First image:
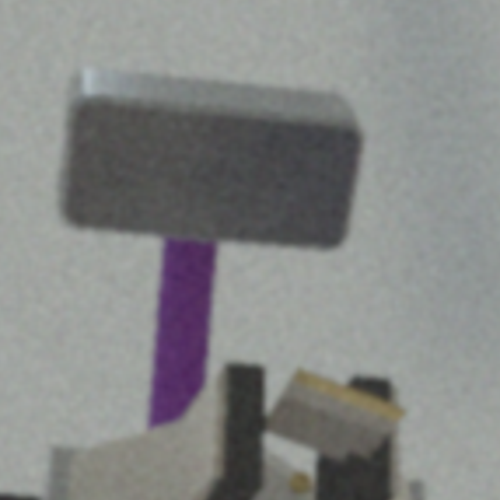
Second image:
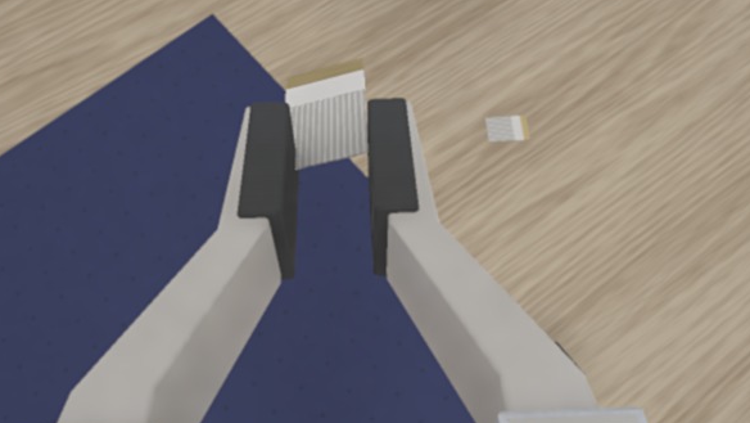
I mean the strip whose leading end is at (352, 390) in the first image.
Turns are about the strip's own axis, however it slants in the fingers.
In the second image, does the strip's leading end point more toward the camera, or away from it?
away

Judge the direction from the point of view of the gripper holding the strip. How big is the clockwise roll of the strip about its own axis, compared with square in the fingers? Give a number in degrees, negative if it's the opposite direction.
-16

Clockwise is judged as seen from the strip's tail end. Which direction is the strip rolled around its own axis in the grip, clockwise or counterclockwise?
counterclockwise
